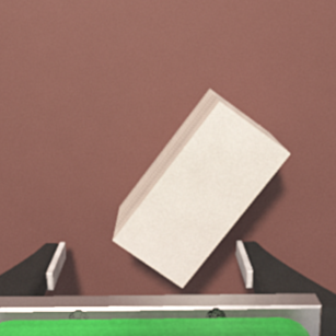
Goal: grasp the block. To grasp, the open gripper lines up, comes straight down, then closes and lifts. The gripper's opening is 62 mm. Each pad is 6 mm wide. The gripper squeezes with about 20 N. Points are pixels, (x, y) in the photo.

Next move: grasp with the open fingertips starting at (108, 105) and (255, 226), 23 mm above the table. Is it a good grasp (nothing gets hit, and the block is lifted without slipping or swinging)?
Yes
